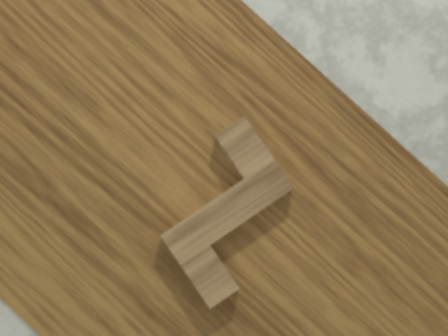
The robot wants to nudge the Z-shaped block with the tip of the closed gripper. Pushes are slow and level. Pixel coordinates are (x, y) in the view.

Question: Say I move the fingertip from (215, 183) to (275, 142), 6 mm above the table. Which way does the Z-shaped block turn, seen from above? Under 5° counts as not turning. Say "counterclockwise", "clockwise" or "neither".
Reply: clockwise
